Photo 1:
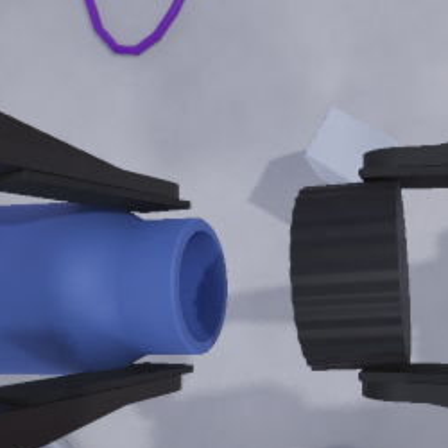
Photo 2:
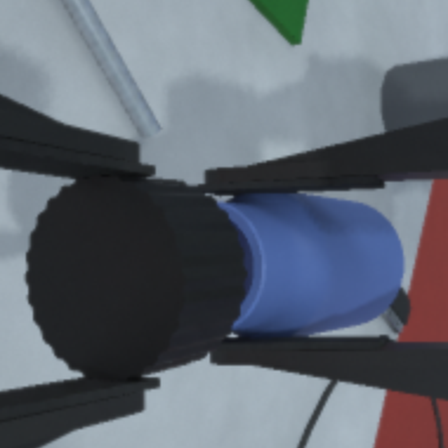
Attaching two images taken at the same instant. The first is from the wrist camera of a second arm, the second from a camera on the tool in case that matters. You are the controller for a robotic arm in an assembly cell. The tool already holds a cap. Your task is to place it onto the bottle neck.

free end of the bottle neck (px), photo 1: (203, 286)
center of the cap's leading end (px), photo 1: (312, 279)
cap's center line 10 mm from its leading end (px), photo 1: (368, 275)
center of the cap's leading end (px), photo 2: (168, 272)
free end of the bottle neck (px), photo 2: (207, 267)
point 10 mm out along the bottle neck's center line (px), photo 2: (177, 267)
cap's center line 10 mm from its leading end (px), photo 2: (128, 276)
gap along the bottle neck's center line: 0.024 m
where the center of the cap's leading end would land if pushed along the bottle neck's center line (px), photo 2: (243, 270)
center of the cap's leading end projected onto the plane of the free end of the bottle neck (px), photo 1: (184, 281)
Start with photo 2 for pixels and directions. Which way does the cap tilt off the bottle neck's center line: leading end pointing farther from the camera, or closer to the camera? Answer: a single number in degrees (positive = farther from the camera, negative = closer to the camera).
-1
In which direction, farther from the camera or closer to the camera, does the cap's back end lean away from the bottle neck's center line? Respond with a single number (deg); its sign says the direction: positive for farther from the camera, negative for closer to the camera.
1
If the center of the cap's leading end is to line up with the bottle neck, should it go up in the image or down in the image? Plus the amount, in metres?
0.001 m up
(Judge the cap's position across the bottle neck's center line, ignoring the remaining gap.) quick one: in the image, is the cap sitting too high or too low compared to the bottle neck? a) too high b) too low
b
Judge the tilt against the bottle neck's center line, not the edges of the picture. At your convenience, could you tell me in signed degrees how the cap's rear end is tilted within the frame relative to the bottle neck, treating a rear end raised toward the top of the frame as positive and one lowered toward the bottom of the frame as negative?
-2°
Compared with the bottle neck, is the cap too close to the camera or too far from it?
Too close
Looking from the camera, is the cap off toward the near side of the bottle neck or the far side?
Near side
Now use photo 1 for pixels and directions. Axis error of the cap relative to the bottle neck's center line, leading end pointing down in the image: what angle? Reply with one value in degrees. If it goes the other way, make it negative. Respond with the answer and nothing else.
2
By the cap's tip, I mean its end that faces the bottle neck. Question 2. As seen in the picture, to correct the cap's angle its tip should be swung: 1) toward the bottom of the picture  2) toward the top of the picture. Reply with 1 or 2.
2
